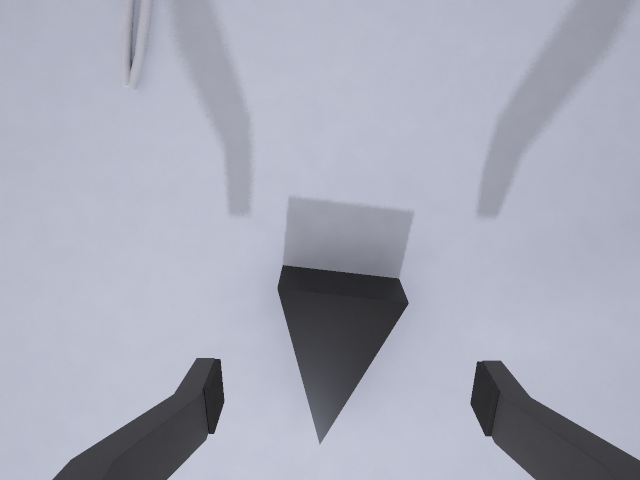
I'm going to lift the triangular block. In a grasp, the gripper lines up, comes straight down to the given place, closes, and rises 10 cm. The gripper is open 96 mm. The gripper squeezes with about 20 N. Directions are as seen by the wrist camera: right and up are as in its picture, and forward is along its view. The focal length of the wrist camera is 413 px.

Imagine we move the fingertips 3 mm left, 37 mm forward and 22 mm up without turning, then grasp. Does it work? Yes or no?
Yes
